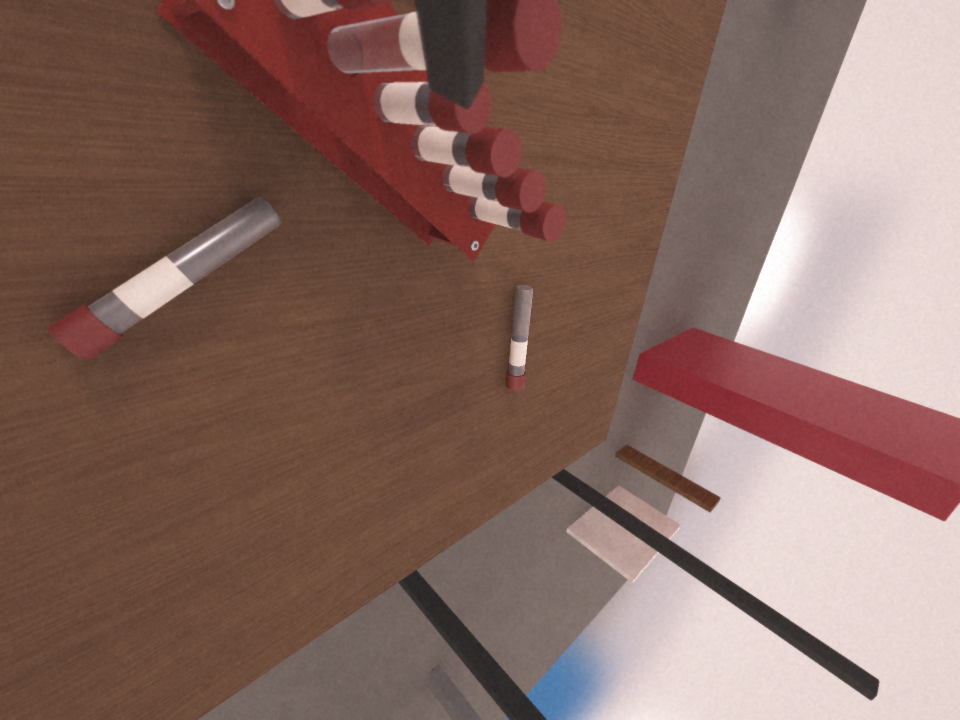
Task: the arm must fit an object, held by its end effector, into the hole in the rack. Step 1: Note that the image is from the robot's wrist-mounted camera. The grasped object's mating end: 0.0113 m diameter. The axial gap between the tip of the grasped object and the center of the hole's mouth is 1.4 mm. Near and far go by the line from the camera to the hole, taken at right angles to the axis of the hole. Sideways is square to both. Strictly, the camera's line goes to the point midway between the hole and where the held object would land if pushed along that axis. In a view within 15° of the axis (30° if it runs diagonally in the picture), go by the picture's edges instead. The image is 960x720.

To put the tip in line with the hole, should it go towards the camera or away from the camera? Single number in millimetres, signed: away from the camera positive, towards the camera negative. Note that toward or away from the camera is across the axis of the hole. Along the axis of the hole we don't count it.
1
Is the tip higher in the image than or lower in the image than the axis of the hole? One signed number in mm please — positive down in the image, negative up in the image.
-1
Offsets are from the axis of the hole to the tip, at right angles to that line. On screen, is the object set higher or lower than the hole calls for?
higher
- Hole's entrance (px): (345, 53)
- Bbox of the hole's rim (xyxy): [327, 28, 363, 77]
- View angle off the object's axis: 29.1 degrees
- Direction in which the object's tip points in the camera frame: [-0.68, -0.38, 0.62]
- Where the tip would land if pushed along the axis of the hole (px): (341, 50)
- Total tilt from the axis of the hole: 0.0 degrees
